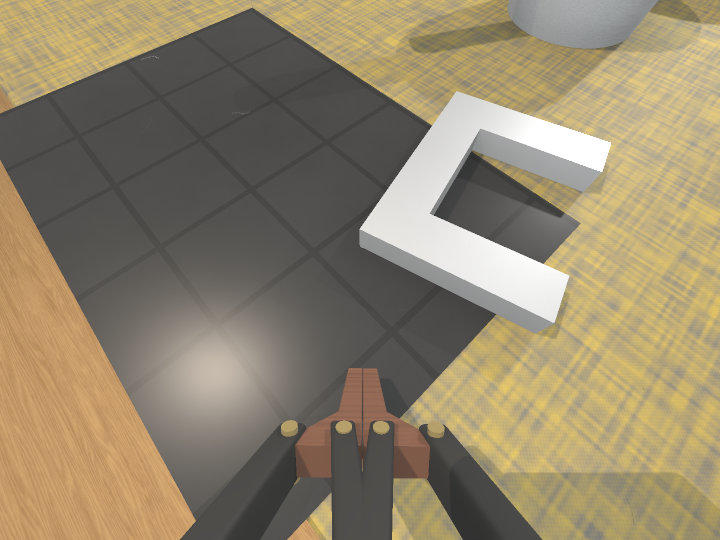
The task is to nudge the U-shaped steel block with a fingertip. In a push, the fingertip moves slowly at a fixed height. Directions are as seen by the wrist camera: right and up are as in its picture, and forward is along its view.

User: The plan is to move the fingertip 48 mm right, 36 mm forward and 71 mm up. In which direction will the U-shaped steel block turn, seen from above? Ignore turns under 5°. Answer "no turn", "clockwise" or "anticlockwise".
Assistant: no turn

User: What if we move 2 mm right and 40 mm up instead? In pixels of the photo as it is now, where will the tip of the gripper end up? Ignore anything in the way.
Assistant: [366, 277]
